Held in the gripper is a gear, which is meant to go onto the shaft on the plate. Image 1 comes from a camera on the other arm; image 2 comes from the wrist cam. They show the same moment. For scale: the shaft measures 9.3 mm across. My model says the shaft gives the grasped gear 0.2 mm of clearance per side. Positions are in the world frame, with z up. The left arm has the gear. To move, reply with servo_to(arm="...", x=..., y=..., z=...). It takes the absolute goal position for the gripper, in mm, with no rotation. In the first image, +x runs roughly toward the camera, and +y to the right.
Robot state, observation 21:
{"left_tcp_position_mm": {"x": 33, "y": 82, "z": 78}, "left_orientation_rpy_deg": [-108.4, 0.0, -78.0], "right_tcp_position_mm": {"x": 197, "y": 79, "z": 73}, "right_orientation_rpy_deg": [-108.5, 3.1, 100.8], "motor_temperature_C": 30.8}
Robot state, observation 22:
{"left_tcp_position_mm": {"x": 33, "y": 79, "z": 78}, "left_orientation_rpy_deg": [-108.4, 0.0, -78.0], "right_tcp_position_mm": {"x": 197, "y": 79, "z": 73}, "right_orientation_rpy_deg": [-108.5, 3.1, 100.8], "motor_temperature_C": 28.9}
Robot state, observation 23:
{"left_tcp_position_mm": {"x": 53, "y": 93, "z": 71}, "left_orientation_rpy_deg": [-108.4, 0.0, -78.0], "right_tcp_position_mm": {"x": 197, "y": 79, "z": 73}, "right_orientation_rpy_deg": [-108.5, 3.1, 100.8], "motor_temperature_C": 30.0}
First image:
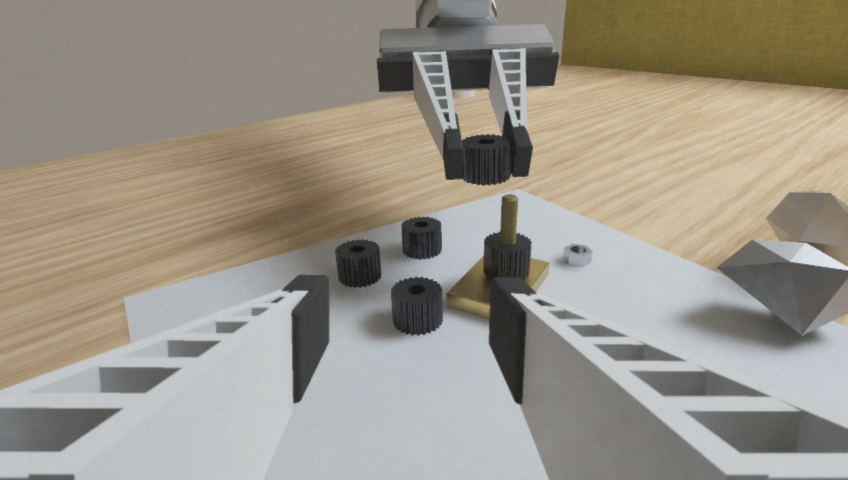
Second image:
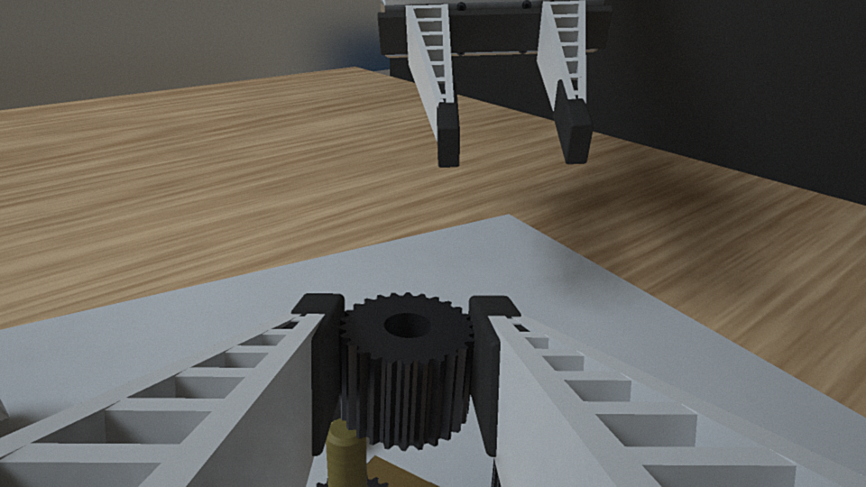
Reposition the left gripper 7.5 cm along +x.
servo_to(arm="left", x=128, y=93, z=71)
